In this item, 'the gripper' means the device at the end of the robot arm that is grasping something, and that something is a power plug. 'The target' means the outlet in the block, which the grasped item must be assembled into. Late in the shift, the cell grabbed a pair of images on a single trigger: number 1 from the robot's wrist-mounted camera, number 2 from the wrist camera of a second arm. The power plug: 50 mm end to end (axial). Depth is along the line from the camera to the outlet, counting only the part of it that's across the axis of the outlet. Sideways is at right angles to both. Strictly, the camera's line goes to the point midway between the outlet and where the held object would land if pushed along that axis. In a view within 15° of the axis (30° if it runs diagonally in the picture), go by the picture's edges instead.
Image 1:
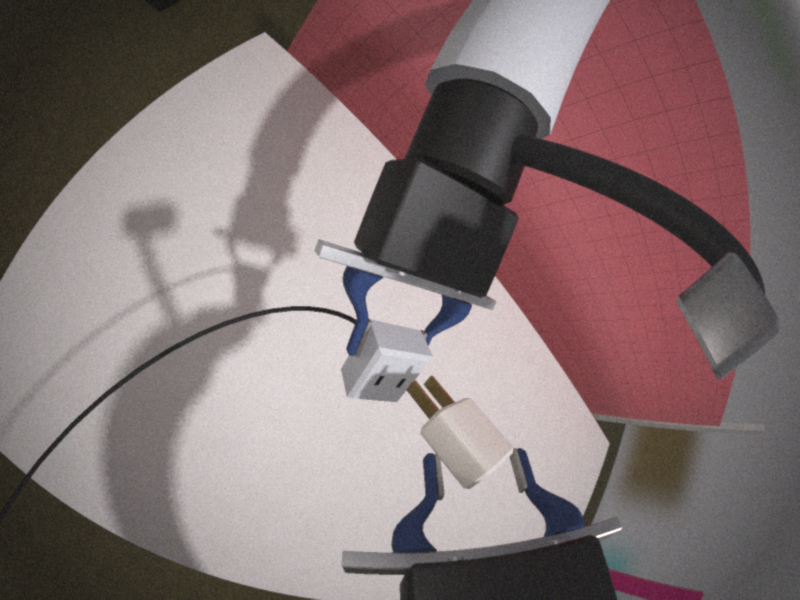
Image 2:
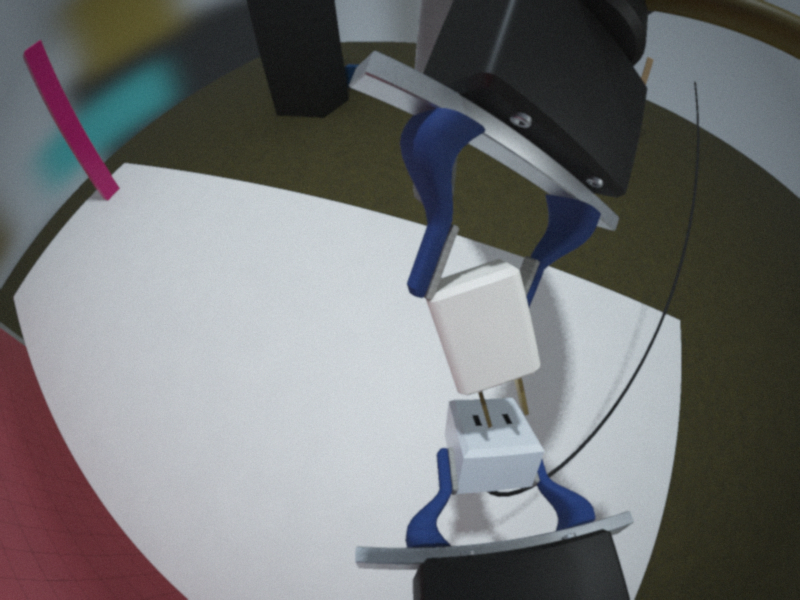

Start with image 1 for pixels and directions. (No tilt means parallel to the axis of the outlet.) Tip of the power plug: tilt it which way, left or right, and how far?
16° to the right

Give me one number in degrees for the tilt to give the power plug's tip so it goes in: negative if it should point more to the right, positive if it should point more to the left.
-16°

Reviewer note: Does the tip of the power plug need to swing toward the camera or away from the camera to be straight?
The tip needs to swing 15° away from the camera.

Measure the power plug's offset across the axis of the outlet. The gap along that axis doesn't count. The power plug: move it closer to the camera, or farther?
Farther

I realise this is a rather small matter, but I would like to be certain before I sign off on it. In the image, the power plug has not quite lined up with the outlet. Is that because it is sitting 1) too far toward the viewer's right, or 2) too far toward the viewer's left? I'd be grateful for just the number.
1
